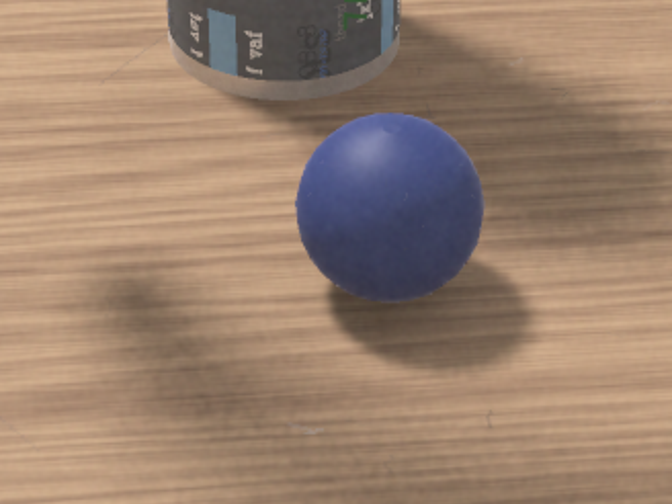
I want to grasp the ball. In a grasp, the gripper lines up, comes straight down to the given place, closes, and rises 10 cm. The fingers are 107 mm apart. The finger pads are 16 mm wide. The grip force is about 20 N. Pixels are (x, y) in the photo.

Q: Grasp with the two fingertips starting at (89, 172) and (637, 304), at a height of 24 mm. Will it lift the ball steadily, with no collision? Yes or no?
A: No
